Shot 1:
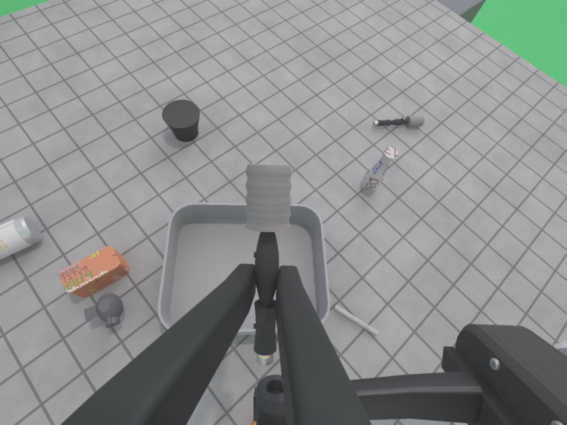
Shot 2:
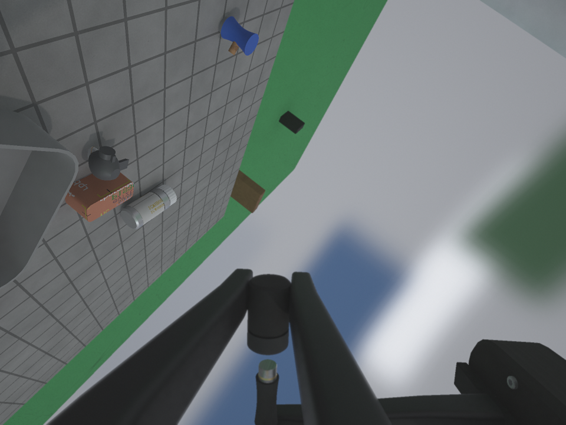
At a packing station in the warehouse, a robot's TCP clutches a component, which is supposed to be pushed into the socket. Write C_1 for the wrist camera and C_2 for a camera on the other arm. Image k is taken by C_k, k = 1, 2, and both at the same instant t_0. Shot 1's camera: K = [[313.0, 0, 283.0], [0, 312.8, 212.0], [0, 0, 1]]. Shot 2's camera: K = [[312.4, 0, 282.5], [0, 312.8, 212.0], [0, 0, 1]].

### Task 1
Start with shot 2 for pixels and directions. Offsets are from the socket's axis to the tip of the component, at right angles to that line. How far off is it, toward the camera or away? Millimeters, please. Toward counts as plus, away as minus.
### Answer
-4.5 mm

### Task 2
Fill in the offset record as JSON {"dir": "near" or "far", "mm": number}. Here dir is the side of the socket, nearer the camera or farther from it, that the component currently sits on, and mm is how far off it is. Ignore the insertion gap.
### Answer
{"dir": "far", "mm": 4.5}

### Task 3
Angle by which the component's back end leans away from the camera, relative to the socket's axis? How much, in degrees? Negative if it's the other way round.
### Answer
0

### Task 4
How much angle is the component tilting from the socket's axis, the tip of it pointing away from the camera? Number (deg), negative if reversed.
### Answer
0

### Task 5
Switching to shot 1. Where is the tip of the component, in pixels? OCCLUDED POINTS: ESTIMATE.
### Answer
(264, 360)

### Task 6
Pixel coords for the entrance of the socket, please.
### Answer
(275, 386)

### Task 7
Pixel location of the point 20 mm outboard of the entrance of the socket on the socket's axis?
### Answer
(276, 340)

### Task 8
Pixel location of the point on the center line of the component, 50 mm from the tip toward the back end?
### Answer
(267, 237)

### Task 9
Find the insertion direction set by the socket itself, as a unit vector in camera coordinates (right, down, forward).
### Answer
[-0.03, 0.99, 0.16]

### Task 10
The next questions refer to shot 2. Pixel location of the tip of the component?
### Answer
(267, 364)

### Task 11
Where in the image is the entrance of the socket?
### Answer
(267, 343)

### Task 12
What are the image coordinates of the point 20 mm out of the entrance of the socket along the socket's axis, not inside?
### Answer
(266, 393)

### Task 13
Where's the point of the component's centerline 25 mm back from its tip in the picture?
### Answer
(265, 423)

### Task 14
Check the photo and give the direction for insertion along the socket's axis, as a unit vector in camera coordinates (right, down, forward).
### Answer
[0.04, -0.99, -0.14]

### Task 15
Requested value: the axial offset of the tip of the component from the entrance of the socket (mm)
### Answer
11.2 mm

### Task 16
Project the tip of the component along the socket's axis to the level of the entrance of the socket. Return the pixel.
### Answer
(268, 337)

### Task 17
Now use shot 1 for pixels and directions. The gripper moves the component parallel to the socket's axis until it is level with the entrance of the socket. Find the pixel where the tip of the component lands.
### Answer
(264, 385)

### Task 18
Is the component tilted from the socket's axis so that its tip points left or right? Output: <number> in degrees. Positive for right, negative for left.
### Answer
0
